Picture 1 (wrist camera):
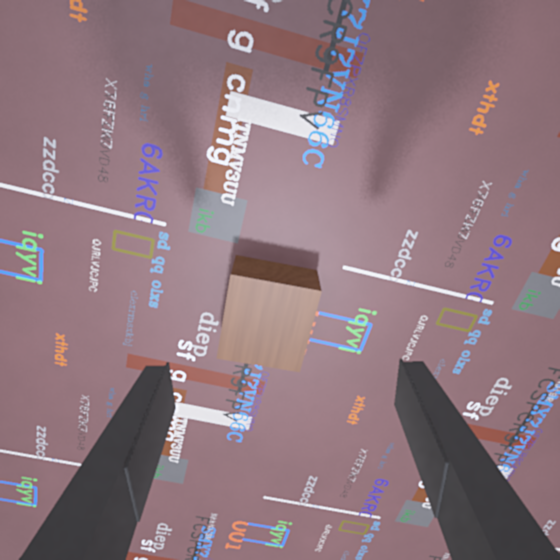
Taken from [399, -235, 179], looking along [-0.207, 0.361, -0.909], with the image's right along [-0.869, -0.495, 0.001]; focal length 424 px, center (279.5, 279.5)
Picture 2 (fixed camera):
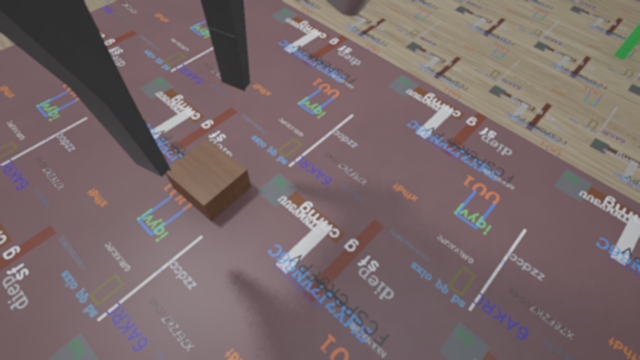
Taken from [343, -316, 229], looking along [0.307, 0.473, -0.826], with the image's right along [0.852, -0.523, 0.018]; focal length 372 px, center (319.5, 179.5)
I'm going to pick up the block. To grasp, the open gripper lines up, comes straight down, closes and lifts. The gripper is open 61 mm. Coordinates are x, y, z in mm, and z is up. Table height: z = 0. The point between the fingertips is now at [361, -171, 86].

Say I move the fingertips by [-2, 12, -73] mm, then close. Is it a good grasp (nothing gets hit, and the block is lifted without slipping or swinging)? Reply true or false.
true
